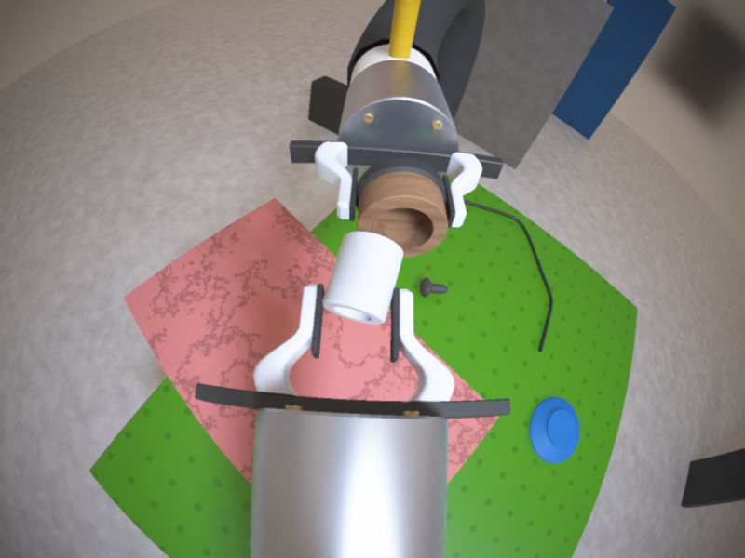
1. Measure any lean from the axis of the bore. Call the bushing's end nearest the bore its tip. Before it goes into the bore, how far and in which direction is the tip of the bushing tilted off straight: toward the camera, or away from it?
15° toward the camera

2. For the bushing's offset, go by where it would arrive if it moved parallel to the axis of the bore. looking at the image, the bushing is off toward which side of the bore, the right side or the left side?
the left side

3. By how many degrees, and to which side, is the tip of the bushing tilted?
15° to the right

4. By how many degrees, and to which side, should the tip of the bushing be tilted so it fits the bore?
15° to the left

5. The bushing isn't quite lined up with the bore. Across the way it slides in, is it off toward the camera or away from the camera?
away

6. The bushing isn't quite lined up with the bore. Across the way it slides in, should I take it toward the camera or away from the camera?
toward

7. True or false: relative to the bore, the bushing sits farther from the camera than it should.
True
